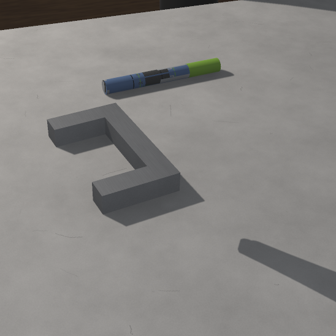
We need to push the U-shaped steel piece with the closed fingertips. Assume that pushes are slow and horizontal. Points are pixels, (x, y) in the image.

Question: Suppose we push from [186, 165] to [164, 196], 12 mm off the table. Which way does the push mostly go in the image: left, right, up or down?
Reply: down

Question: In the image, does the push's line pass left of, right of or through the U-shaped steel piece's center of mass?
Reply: Right of it

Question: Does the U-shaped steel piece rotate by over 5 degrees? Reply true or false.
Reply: true
